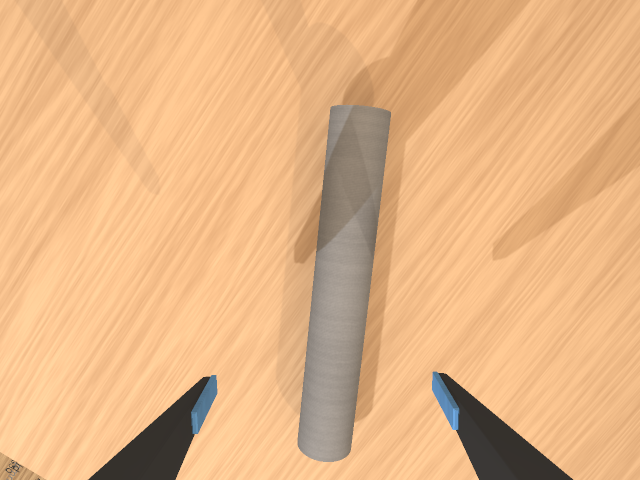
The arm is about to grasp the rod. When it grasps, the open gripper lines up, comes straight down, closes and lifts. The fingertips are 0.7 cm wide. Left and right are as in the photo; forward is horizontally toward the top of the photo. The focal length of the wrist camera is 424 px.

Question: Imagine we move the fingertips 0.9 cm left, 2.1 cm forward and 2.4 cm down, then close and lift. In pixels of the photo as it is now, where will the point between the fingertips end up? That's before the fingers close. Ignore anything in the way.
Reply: [301, 301]

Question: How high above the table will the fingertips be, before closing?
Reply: 2.1 cm

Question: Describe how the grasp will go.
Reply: A finger catches its edge, and pushes it aside.

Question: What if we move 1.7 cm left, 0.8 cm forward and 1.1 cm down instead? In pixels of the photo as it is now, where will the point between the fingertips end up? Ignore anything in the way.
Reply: [277, 345]

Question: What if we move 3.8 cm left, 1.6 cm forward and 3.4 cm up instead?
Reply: [174, 385]
